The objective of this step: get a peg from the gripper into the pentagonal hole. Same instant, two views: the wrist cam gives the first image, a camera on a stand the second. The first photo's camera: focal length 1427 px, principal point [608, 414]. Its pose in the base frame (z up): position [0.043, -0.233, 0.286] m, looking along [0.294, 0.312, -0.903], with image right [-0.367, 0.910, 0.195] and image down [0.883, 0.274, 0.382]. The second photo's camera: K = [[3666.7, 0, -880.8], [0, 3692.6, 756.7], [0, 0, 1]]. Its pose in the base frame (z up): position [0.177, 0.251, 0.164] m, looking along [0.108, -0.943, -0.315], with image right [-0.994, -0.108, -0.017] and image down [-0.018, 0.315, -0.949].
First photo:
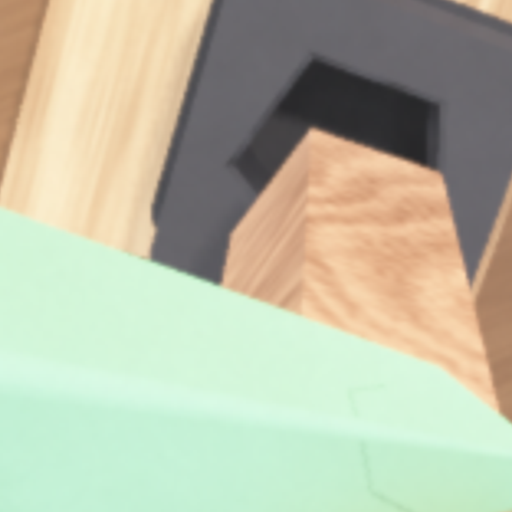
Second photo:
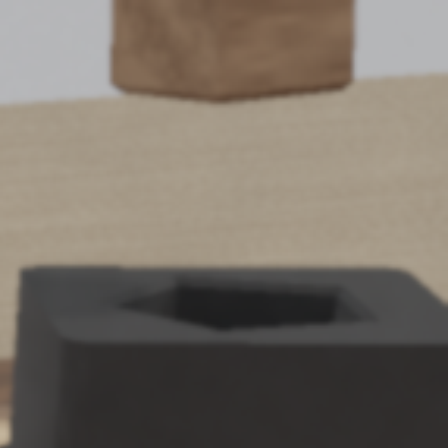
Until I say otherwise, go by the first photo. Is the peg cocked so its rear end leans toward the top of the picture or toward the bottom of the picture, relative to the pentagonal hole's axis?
down

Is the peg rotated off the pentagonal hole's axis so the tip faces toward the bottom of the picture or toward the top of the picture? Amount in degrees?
3 deg up

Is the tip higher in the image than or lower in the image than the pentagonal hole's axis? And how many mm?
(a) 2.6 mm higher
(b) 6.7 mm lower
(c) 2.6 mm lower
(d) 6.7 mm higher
c

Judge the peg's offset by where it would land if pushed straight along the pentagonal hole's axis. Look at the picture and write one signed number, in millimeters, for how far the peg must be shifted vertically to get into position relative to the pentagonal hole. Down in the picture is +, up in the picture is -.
-2.6 mm

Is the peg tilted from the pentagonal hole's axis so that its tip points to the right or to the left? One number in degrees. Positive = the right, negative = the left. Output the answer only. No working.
+1

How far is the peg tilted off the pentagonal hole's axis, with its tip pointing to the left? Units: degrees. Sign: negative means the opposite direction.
-1

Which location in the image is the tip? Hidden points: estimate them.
[348, 232]

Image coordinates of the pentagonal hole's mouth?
[348, 168]

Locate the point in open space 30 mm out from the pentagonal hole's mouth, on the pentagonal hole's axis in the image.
[355, 220]

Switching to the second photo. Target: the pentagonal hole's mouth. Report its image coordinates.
[241, 302]

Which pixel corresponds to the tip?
[235, 87]

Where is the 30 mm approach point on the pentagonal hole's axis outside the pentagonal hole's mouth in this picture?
[261, 57]

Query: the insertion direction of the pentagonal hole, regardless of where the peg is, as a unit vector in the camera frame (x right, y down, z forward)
[0.02, 0.95, 0.32]

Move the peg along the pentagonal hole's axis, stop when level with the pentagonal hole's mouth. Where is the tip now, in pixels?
[218, 302]

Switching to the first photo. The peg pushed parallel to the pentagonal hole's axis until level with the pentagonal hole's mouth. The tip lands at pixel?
[342, 186]
